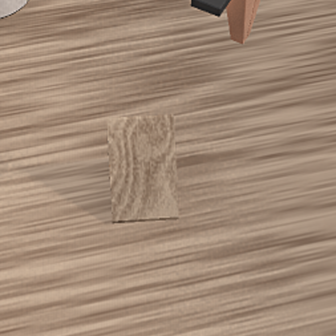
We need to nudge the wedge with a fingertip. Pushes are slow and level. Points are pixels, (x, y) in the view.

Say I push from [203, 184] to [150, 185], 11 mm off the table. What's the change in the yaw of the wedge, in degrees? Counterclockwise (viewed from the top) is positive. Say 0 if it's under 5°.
-29
